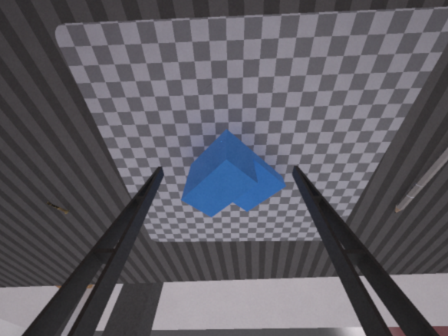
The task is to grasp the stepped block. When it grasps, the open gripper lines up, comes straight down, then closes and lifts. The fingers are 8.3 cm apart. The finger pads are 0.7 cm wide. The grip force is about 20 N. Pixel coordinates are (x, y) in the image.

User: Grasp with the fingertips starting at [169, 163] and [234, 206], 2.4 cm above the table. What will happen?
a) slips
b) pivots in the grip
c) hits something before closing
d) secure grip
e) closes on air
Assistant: d
